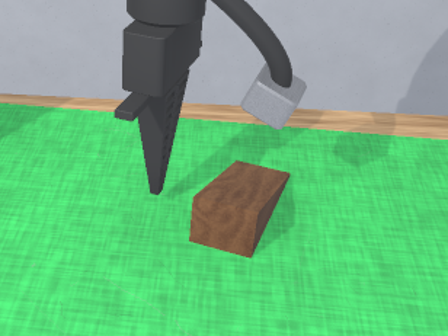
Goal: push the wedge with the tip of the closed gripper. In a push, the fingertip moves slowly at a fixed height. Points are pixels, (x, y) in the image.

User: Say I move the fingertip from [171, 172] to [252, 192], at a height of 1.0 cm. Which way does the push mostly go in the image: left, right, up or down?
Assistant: right

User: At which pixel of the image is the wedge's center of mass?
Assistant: [238, 204]

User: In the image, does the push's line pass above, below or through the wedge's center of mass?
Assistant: Above it

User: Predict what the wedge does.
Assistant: It slides, and turns clockwise by about 30° (seen from above).
